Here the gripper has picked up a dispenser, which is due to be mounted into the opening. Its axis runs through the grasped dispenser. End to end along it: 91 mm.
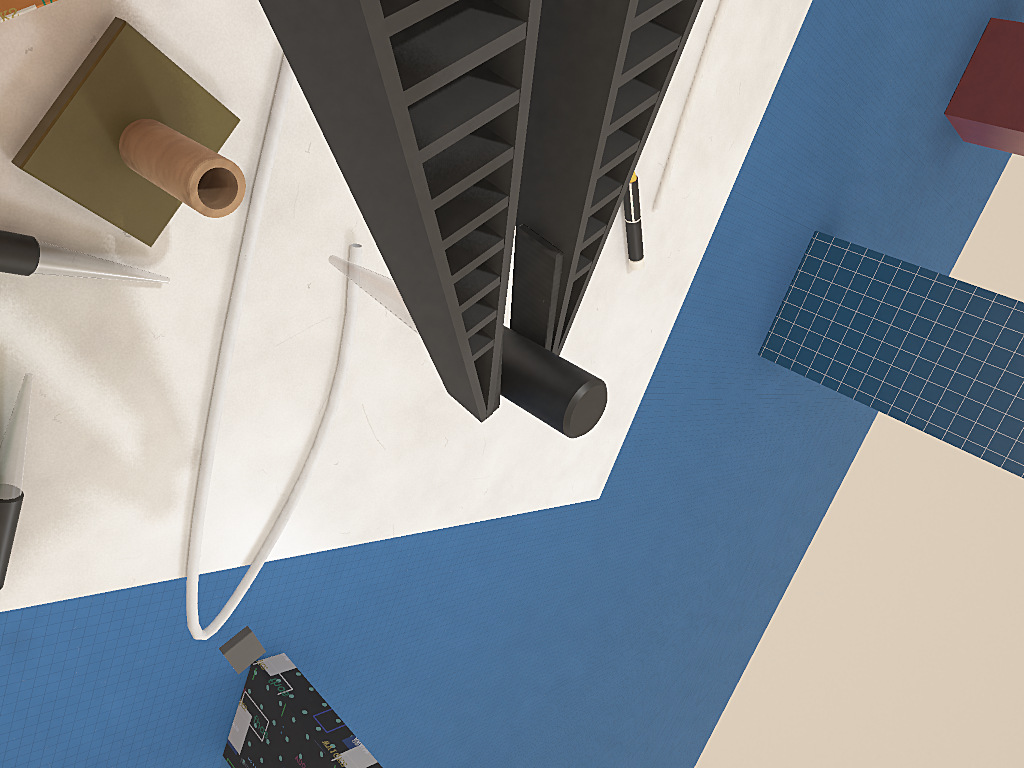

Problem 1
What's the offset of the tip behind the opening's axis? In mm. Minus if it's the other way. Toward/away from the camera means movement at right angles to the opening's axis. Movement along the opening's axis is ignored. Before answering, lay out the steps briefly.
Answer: Tip at [331, 259], opening at [218, 188]
Gap along the axis ≈ 63.2 mm
Pushed straight in, it lands at [216, 190]
Its miss has a component of 0.2 px toward the viewer
Scale that way ≈ 2.99 px/mm
Offset = 0.2 / 2.99 = 0.1 mm
Final answer: -0.1
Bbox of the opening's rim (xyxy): [197, 167, 237, 209]
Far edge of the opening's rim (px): [234, 198]
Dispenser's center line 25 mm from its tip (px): [389, 293]
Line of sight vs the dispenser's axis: 40°
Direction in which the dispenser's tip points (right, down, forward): [-0.70, -0.43, 0.57]
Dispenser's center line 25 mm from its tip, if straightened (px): [389, 293]
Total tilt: 0°
